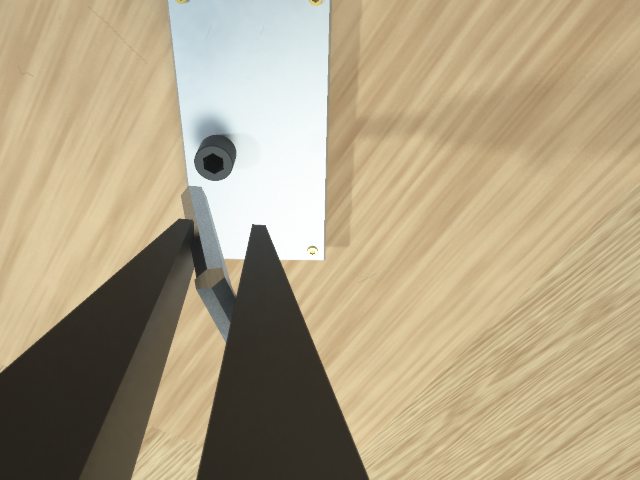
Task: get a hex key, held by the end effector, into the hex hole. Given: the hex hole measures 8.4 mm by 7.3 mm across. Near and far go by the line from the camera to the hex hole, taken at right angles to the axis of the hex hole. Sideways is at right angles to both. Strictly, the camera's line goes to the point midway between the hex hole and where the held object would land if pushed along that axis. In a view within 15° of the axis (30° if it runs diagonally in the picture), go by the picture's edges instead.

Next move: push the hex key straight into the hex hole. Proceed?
No. Swing the hex key's rear end 14° to the left and 8° away from the viewer, pivoting on its tip. Roll it 19° clockwise, as seen from its rear end. Move the hex key 0.21 cm to the right and 0.14 cm away from the viewer. Then slide it straight in.
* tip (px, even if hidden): (193, 195)
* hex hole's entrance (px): (213, 163)
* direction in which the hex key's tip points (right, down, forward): [-0.28, -0.47, 0.84]
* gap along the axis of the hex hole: 3.03 cm
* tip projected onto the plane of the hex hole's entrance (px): (209, 158)
